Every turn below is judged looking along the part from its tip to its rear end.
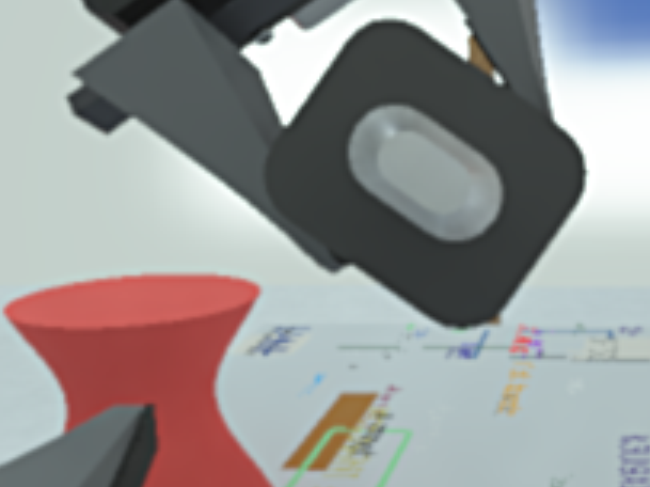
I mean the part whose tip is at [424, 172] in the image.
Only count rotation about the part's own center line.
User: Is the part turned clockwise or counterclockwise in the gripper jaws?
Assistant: Counterclockwise
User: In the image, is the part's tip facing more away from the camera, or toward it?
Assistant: Toward
